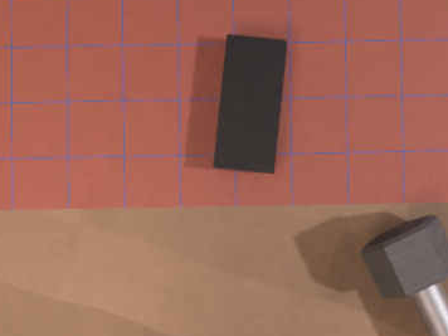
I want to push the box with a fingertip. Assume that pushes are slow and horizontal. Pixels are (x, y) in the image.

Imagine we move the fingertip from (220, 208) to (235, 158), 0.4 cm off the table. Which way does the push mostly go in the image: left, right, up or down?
up

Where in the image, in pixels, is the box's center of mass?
(251, 105)

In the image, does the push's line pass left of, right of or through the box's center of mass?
Through it

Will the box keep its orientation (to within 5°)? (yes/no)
yes
